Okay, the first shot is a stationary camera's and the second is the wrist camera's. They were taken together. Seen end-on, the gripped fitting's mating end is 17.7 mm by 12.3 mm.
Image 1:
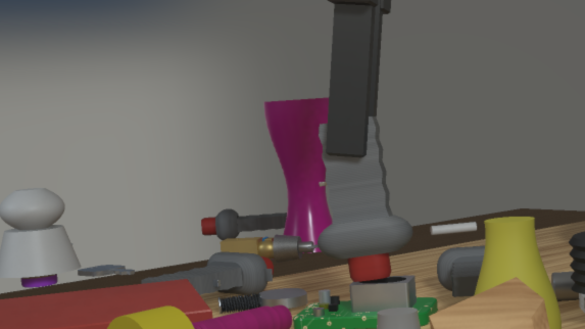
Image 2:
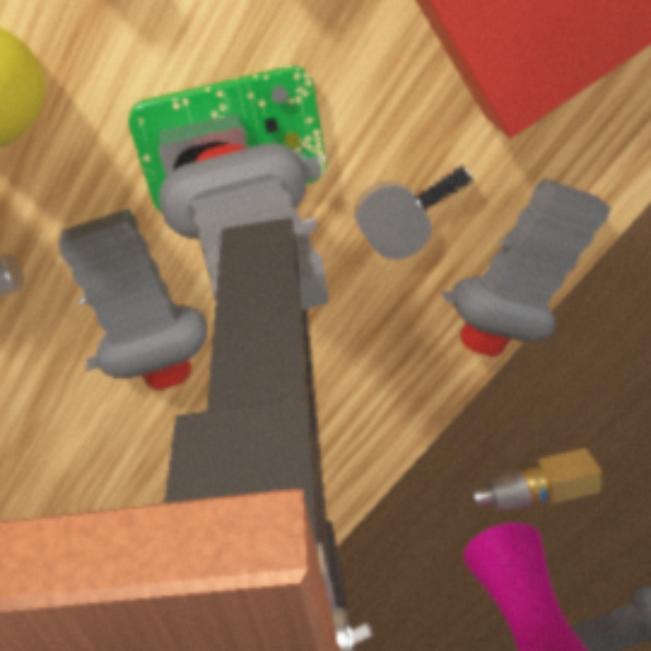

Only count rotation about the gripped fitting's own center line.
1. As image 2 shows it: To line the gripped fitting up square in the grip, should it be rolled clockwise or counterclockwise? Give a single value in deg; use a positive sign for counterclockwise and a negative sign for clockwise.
0

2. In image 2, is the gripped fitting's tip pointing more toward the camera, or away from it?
away
